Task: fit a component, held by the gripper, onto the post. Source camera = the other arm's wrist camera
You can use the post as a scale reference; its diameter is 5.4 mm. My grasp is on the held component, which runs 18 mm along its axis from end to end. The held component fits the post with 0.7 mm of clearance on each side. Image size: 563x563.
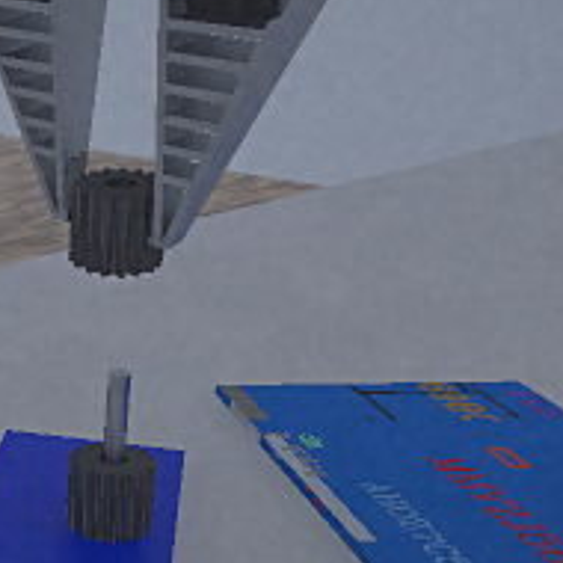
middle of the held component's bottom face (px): (115, 258)
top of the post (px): (120, 372)
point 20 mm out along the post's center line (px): (126, 293)
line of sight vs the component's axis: 67°
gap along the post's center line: 3.0 cm
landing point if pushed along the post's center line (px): (106, 379)
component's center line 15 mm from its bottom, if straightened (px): (120, 193)
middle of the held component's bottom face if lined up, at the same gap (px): (129, 253)

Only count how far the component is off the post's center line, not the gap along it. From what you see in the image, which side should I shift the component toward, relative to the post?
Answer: The right

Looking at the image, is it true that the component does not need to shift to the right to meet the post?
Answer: No

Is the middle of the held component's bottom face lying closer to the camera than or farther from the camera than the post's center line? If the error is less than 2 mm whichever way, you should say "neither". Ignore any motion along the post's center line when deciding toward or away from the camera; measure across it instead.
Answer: closer

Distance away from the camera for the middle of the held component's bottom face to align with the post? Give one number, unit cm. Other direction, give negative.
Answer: 0.5

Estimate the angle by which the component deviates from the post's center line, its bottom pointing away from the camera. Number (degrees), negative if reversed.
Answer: 9

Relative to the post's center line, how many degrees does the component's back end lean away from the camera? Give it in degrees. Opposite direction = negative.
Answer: -9
